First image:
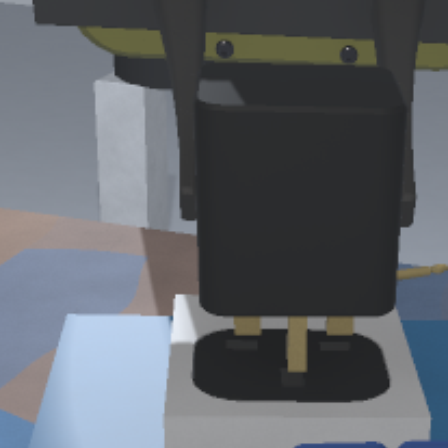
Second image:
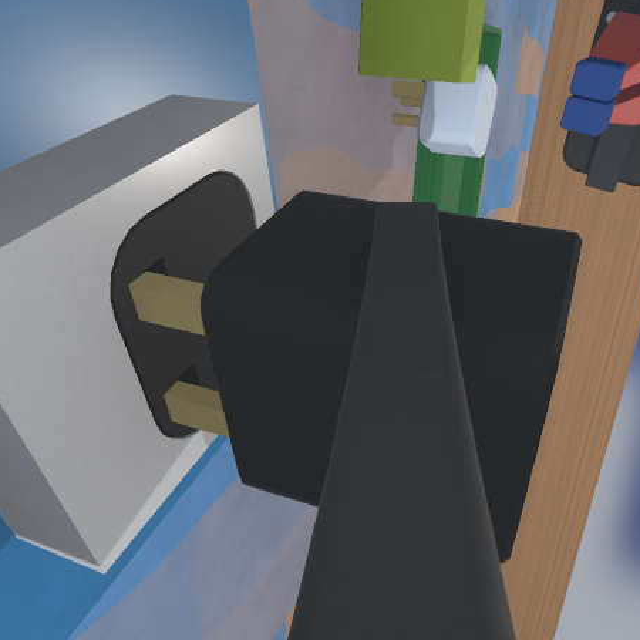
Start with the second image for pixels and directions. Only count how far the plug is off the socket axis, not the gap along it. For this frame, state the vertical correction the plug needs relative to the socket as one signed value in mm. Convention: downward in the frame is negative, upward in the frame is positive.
+2.7 mm
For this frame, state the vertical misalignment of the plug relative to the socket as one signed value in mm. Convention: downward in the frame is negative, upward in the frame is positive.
-2.7 mm
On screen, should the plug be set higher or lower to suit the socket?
higher
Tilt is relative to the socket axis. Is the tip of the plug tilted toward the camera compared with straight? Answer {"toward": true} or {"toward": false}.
{"toward": true}
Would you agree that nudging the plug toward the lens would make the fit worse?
Yes
